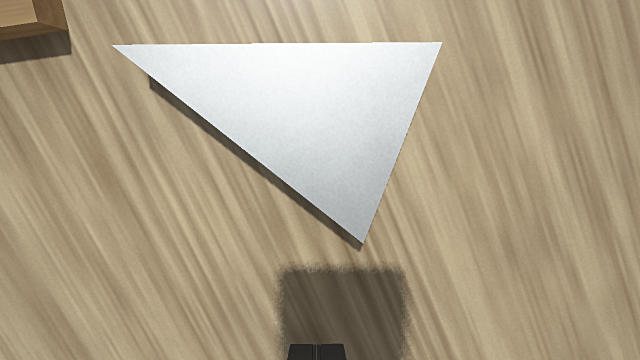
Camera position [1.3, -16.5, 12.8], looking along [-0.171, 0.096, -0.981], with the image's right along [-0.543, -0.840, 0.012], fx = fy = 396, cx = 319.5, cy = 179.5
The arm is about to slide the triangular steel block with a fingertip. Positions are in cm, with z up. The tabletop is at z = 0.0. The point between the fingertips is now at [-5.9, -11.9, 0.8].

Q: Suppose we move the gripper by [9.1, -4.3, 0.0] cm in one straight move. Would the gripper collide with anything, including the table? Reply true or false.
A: true

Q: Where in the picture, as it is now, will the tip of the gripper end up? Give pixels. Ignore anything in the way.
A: [270, 48]

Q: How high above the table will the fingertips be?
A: 0.8 cm
